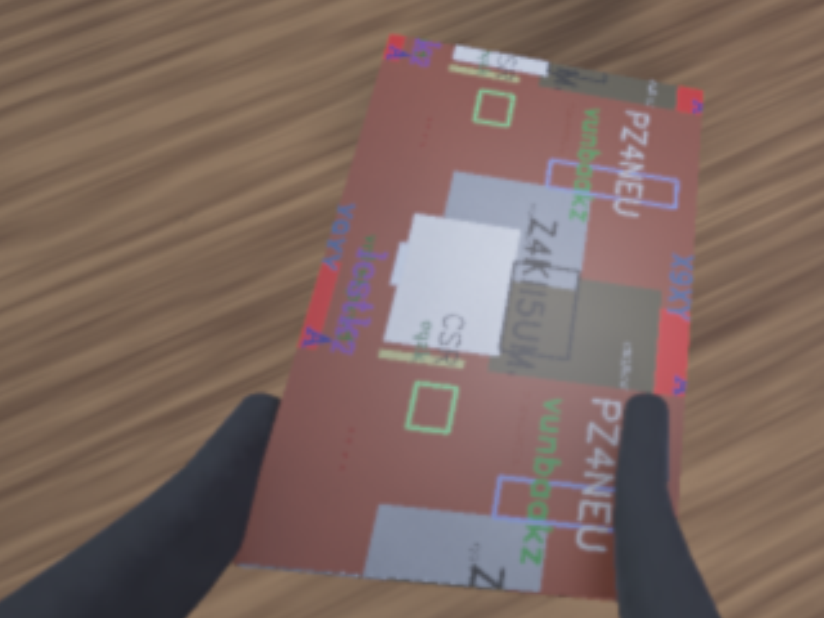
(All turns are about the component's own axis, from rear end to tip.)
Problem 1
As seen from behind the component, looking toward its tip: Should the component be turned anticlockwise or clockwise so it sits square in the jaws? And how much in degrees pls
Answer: 12° anticlockwise
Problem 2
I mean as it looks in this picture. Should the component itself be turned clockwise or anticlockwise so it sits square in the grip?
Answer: anticlockwise
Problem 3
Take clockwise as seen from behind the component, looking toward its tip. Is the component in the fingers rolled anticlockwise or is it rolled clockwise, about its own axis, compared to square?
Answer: clockwise
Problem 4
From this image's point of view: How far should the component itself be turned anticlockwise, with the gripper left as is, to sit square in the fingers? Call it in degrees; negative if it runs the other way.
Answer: 12
